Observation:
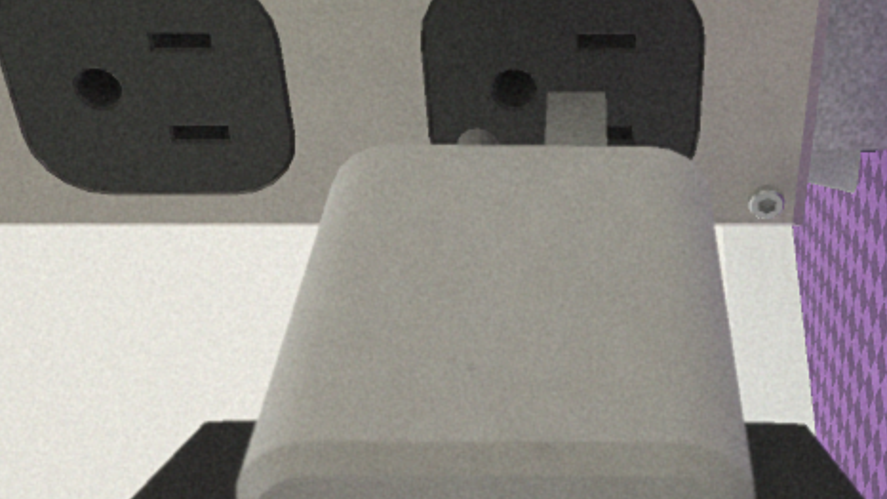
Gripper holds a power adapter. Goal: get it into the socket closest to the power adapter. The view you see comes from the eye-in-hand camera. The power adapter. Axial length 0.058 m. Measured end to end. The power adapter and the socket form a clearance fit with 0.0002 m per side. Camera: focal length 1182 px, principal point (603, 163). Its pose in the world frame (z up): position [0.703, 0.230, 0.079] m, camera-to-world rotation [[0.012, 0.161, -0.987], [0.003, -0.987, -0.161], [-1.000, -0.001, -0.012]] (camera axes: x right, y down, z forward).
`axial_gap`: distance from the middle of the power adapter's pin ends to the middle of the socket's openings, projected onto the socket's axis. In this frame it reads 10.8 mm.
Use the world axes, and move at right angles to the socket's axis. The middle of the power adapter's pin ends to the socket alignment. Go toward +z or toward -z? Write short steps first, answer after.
Move to the right ≈ 3.4 mm, along [-0.03, -0.06, -1.00]
Move away from the viewer ≈ -1.1 mm, along [-0.41, -0.91, 0.07]
z: 3.4 × -1.0 + -1.1 × 0.07 = -3.5 mm
Answer: -z
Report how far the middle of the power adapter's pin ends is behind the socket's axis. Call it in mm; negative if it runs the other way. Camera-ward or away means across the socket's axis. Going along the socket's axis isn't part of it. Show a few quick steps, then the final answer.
Tip at (530, 144), socket at (563, 89)
Gap along the axis ≈ 10.8 mm
Pushed straight in, it lands at (534, 96)
Its miss has a component of 8.0 px away from the viewer
Scale that way ≈ 7.21 px/mm
Offset = 8.0 / 7.21 = 1.1 mm
Answer: 1.1
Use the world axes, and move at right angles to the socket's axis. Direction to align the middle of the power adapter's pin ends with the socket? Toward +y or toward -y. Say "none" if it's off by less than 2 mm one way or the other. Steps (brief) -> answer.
Move to the right ≈ 3.4 mm, along [-0.03, -0.06, -1.00]
Move away from the viewer ≈ -1.1 mm, along [-0.41, -0.91, 0.07]
y: 3.4 × -0.06 + -1.1 × -0.91 = 0.8 mm
Answer: none
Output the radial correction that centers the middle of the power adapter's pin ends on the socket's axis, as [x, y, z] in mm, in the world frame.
[0.4, 0.8, -3.5]
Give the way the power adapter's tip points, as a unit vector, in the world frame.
[-0.91, 0.41, 0.00]
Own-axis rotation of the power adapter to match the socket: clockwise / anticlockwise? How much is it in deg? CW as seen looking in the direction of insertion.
1 degree anticlockwise
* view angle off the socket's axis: 30 degrees
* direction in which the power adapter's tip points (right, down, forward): [-0.01, -0.55, 0.83]
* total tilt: 0 degrees
